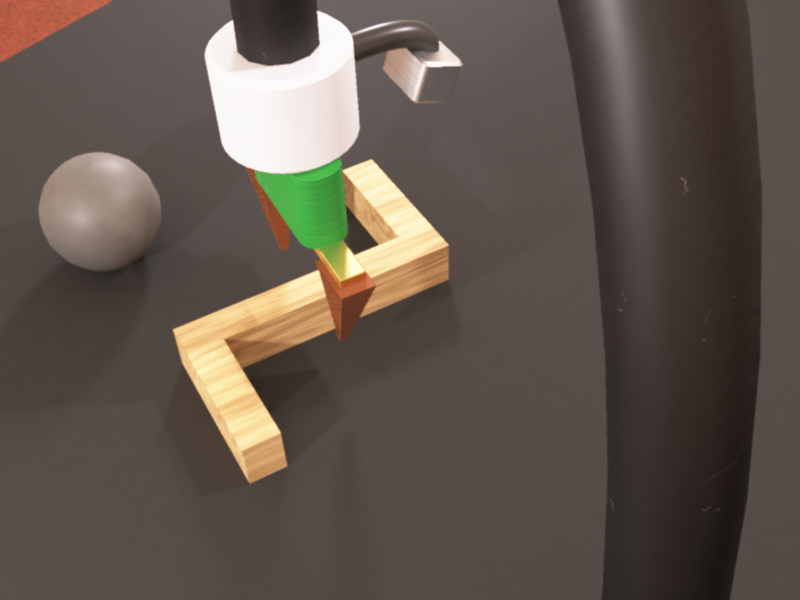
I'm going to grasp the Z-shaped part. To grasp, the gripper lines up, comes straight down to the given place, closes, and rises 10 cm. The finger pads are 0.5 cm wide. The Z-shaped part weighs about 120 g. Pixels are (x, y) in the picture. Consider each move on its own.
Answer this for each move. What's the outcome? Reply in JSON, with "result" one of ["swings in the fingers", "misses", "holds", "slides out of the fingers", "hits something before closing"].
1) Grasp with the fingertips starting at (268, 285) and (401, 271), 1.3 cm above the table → {"result": "hits something before closing"}
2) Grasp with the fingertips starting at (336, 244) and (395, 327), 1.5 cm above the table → {"result": "holds"}
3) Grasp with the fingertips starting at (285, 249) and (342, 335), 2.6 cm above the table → {"result": "holds"}
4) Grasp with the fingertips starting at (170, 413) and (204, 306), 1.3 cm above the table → {"result": "slides out of the fingers"}
